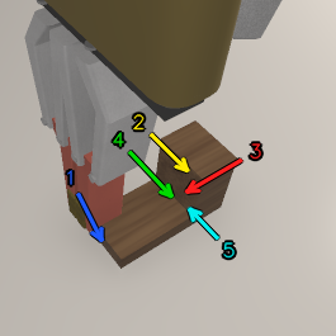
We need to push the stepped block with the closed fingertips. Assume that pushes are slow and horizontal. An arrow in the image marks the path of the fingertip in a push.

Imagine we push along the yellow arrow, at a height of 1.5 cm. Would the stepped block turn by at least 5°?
Yes
